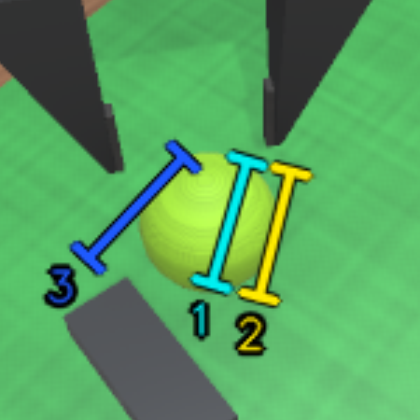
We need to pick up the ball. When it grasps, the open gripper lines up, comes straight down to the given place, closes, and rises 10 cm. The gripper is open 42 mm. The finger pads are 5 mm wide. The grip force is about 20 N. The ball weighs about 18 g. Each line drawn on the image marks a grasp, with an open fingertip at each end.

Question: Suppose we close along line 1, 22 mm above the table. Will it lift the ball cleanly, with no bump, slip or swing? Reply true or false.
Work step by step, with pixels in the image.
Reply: Open fingertips: [211, 283] and [247, 161]
Way in: clear.
The fingers overlap it by 16 mm from their tips.
Width at the pads: 36 mm
Once gripped, the pads press on it about 15° from head-on.
Weight: about 18 g
Center of mass: [208, 222], 6 mm horizontally from the middle of where it's gripped
The pads can hold that.
Answer: true
